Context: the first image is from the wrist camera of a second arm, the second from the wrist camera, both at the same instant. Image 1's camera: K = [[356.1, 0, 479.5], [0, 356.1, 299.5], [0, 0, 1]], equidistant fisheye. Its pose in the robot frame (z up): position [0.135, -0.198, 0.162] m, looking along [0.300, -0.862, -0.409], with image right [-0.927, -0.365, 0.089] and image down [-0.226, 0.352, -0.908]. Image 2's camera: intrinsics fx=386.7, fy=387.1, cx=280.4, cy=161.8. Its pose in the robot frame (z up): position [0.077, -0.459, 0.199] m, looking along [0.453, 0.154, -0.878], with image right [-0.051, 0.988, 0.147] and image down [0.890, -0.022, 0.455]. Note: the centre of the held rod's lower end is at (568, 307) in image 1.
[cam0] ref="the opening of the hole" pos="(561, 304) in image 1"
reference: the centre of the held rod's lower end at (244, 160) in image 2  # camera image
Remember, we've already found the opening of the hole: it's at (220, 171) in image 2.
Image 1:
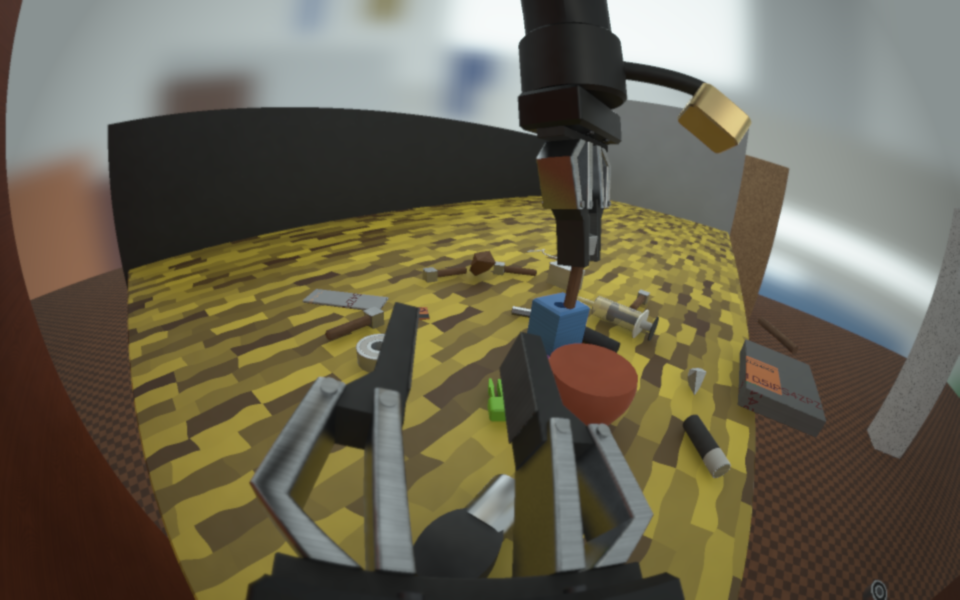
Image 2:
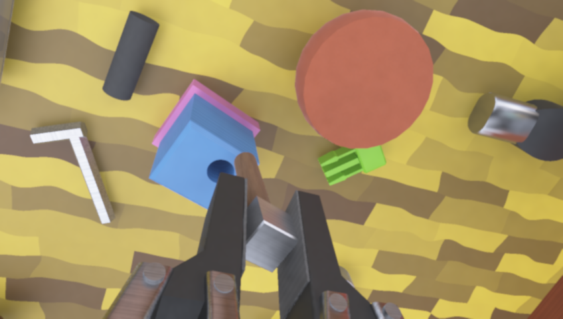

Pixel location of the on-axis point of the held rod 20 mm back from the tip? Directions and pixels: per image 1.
(574, 283)

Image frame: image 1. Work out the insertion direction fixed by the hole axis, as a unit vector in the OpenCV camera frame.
[-0.09, 0.91, 0.41]

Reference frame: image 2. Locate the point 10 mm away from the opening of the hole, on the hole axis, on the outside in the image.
(220, 183)

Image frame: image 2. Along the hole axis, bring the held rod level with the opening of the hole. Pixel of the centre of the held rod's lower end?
(244, 156)

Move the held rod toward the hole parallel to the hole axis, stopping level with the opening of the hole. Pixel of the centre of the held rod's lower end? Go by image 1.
(567, 311)

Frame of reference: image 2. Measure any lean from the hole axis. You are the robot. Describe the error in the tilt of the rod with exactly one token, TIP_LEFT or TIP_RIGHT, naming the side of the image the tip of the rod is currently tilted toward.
TIP_LEFT

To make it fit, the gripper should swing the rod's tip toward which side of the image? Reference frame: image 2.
Right

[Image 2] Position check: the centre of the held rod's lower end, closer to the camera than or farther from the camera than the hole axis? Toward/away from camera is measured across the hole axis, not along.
Closer

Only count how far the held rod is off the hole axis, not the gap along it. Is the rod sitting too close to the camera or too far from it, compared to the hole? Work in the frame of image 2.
Too close

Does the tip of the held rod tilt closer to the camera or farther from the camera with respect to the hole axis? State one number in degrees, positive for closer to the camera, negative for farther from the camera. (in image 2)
-1

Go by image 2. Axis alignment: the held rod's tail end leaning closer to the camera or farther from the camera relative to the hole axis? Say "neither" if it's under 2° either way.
neither

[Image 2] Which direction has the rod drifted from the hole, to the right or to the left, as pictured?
It has drifted to the right.

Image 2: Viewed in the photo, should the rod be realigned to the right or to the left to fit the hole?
Left

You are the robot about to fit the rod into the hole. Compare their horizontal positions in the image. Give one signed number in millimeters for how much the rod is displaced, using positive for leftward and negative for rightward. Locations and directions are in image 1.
-6.3 mm

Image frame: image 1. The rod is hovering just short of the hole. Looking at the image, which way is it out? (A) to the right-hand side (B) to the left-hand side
A
